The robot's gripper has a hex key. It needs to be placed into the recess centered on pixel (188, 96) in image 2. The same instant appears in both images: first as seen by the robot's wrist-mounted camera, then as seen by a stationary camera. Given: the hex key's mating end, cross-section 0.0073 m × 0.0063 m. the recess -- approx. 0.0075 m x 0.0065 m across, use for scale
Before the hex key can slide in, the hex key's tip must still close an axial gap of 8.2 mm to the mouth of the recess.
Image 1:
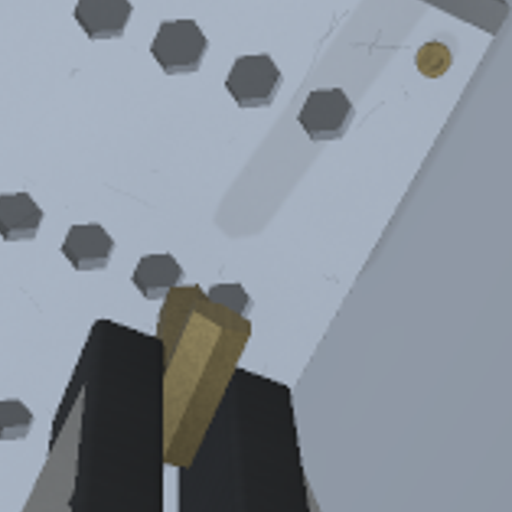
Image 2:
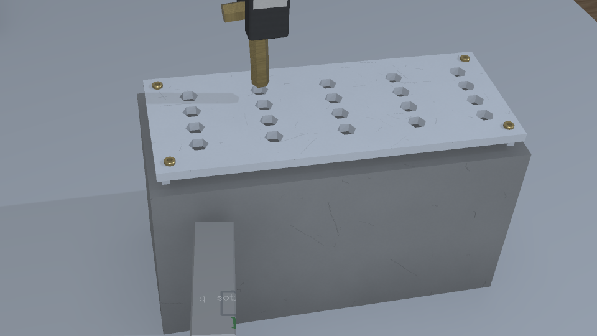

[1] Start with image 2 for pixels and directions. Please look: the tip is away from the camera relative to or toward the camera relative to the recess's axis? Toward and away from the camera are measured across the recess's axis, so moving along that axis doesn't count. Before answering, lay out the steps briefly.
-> Image 2: tip at [260, 82], recess at [188, 96]
Image 1: tip at [187, 307], recess at [326, 115]
Let g be the gap along the axis, d the offset away from image 2's camera, and s the offset to the right in image 2
s ≈ 28.7 mm
In image 2 it looks 4.3 mm out along the axis: 0.8 g + 0.59 d - 0.03 s = 4.3
In image 1 it looks -24.6 mm across the axis (right is positive): 0.59 d - 0.81 s = -24.6
Solving: g = 8.1 mm, d = -2.3 mm
Final answer: Toward

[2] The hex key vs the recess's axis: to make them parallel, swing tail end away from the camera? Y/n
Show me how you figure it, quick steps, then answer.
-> If it were straight, the hex key would be seen about 54° from end-on
It's seen about 49° from end-on
Its tail end leans 54 - 49 = 5° toward the camera, so its tip points away from the camera
Final answer: Yes

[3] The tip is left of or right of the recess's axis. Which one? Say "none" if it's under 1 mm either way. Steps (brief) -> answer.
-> Tip at [260, 82], recess at [188, 96]
Gap along the axis ≈ 8.2 mm
Pushed straight in, it lands at [260, 99]
Its miss has a component of 71.4 px right
Scale that way ≈ 2.49 px/mm
Offset = 71.4 / 2.49 = 28.7 mm
Final answer: Right

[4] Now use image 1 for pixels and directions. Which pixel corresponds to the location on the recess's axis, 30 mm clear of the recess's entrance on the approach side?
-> [354, 198]

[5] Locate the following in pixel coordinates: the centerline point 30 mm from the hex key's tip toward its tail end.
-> [177, 398]

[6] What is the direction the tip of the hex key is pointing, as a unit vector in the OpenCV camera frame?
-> [0.05, -0.42, 0.91]

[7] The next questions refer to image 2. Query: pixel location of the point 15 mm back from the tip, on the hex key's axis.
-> [259, 53]

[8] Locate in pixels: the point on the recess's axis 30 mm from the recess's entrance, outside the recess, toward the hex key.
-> [185, 32]

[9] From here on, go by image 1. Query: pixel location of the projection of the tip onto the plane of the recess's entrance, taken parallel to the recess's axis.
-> [186, 282]

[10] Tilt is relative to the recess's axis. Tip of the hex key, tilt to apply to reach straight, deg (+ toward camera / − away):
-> 6°

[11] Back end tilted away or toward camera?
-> toward

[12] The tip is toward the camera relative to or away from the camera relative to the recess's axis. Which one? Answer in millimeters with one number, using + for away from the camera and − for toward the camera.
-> 19.5
